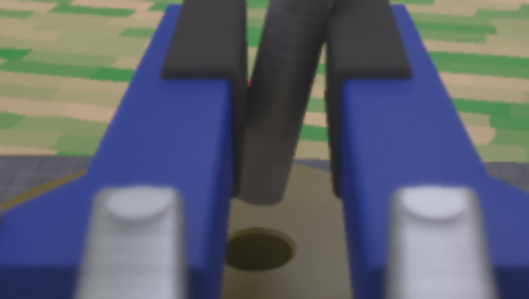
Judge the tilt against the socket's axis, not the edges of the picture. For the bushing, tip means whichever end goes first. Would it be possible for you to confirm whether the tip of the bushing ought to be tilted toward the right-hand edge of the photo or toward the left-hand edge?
It ought to be tilted toward the right-hand edge.

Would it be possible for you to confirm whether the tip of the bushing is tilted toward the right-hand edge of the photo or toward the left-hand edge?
It is tilted toward the left-hand edge.

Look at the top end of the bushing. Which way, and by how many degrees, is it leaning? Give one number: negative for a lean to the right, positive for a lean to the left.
-13.1°

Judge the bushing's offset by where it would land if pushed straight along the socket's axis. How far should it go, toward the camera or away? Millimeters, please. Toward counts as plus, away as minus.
+1.8 mm

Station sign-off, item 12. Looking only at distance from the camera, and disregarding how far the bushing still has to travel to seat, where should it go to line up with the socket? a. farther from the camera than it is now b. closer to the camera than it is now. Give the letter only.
b
